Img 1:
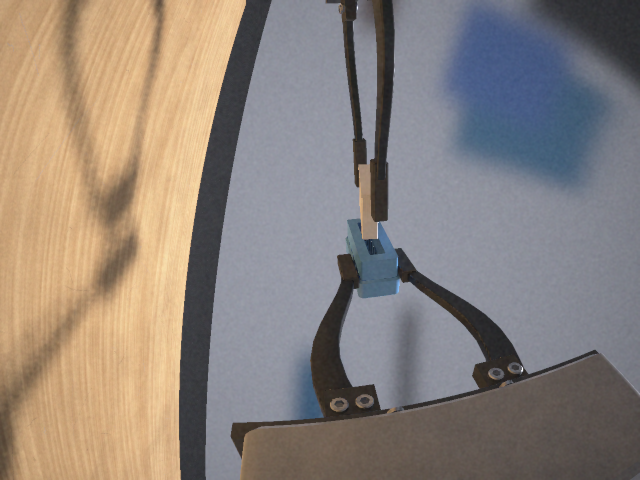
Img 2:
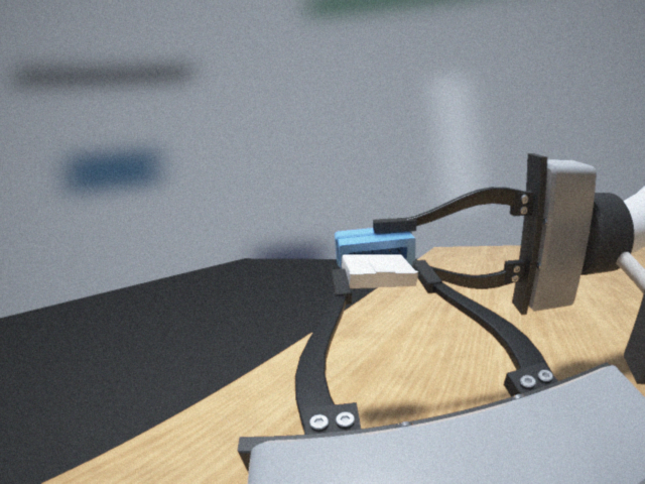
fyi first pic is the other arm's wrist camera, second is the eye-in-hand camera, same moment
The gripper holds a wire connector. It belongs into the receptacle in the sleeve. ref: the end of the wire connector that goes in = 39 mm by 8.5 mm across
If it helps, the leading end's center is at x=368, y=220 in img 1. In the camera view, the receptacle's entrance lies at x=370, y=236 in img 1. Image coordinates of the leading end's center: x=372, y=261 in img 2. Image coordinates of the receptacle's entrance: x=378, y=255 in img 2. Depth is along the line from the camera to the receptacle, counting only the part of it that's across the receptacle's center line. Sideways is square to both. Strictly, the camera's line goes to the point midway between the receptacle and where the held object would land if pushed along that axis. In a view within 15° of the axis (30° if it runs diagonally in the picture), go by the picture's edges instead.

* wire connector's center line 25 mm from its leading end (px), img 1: x=368, y=181
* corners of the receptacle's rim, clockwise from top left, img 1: x=357, y=222, x=370, y=221, x=385, y=253, x=369, y=255
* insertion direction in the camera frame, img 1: [0.08, 0.87, 0.49]
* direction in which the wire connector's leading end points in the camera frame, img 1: [0.07, 0.83, 0.56]
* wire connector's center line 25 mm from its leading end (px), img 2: x=383, y=278
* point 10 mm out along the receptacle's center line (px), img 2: x=381, y=261
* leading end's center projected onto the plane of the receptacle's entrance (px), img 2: x=369, y=256
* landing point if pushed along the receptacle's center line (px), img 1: x=368, y=232
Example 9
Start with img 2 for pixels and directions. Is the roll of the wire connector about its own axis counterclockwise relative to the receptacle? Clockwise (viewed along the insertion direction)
no
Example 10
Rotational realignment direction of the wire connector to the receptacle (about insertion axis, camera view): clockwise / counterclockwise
counterclockwise
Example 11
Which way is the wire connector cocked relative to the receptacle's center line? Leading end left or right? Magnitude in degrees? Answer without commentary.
left, 5°
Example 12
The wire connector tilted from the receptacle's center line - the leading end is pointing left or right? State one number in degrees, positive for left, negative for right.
5
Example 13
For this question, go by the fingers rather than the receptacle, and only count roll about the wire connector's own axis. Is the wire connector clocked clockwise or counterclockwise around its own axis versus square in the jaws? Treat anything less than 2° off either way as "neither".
clockwise
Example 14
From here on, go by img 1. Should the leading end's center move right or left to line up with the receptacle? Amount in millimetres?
right, 1.2 mm
